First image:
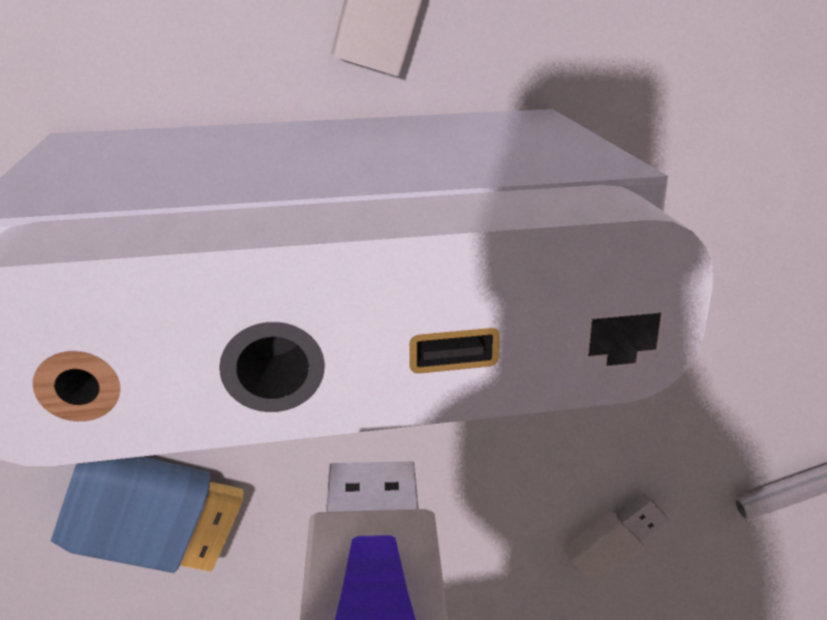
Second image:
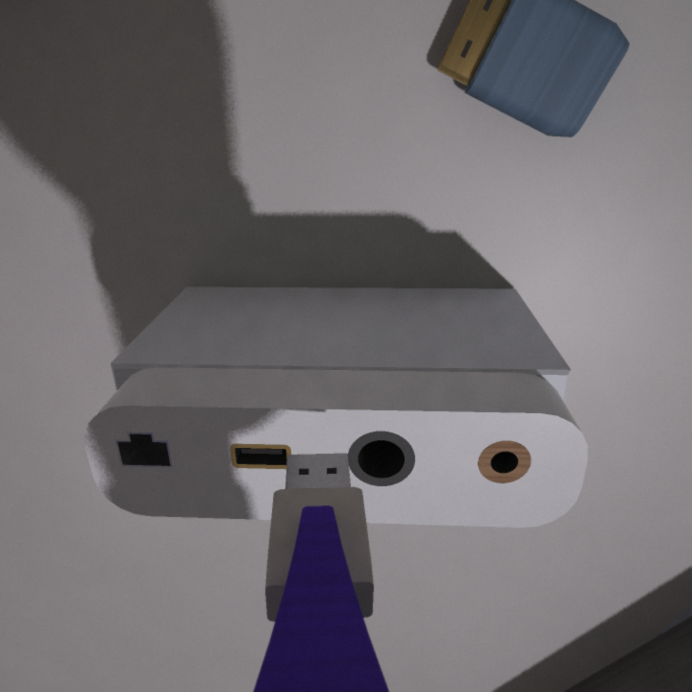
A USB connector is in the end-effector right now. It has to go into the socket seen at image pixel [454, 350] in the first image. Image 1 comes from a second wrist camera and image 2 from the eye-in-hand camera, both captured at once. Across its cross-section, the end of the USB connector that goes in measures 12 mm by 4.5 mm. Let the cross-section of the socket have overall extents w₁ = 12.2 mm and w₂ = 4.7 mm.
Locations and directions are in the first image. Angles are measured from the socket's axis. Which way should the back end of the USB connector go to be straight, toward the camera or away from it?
Away from the camera, by 2°.
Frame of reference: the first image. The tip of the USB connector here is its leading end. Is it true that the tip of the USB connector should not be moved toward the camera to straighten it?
No
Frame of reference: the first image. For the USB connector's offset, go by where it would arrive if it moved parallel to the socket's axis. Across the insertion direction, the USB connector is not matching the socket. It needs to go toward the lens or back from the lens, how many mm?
Toward the lens, 6.2 mm.
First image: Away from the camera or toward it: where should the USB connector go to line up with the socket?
Toward it
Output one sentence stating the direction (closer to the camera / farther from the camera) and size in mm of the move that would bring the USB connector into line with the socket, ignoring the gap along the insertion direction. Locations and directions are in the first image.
Move it 6.2 mm closer to the camera.
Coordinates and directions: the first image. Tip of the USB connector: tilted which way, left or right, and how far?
6° to the right
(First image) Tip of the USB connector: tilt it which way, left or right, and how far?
6° to the left
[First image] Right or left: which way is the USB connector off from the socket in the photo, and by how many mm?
Left, 17.4 mm
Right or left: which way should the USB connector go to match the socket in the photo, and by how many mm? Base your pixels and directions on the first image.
Right, 17.4 mm
